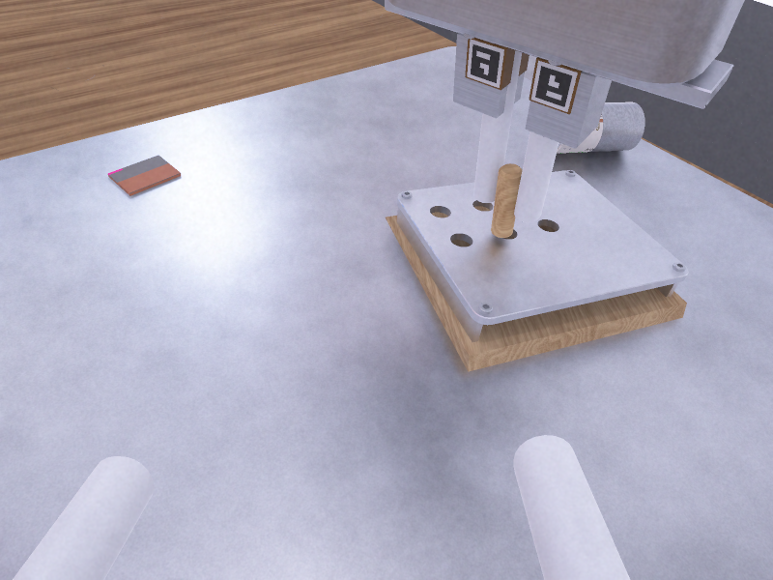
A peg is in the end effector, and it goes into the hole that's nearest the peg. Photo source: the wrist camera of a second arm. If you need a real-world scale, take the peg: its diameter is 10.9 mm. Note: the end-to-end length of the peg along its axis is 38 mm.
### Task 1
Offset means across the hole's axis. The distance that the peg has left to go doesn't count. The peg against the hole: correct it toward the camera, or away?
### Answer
away
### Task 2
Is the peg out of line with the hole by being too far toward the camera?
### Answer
Yes
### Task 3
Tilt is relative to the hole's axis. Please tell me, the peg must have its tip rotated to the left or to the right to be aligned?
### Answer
To the left.
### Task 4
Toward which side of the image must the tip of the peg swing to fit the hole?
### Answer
Left
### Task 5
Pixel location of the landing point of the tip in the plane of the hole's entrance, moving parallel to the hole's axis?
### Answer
(500,236)
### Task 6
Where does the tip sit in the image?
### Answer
(501,232)
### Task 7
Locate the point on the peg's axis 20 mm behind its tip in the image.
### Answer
(506,201)
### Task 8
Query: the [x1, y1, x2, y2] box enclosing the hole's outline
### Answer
[495, 226, 517, 239]
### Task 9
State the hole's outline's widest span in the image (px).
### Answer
23 px
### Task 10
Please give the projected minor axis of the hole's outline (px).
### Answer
12 px
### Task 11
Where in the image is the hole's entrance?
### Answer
(506,232)
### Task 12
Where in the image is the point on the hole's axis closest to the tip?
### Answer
(507,229)
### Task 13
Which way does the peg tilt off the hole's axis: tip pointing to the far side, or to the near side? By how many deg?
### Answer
Far side, 8 degrees
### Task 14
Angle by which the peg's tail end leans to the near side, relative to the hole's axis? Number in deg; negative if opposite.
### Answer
8
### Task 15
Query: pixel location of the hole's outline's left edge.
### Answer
(495,229)
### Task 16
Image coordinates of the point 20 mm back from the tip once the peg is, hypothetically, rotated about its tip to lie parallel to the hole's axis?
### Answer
(510,198)
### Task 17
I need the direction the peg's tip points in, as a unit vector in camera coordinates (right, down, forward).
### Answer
[0.05, 0.67, 0.74]
